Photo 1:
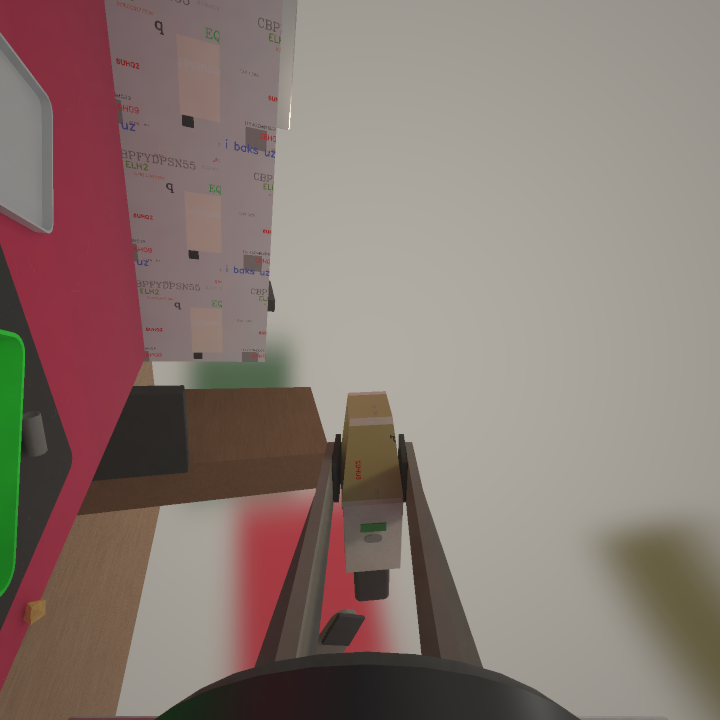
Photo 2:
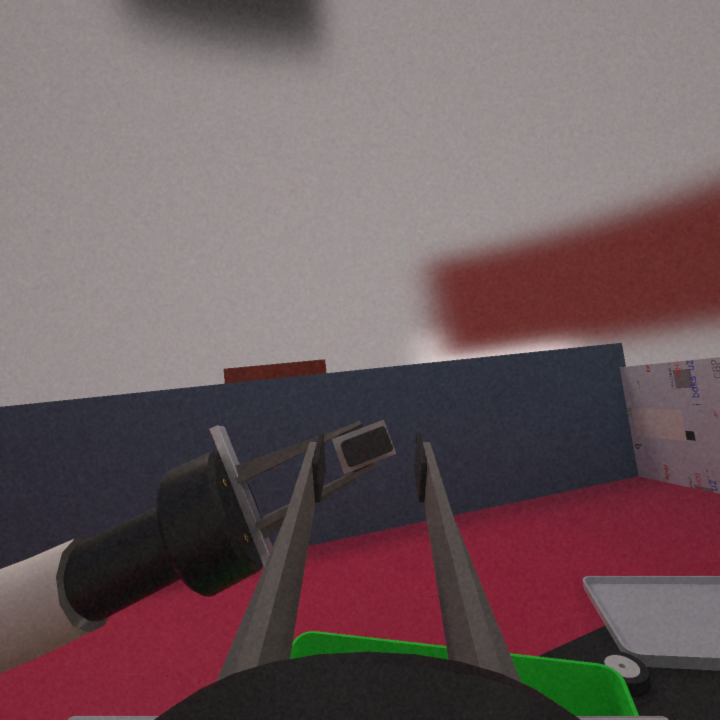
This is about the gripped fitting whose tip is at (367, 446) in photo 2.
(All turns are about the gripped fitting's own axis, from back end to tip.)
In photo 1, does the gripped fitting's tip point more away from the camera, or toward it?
Away

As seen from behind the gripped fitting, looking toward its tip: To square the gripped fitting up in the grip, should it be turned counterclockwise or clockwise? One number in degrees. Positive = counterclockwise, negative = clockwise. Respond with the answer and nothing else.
-5
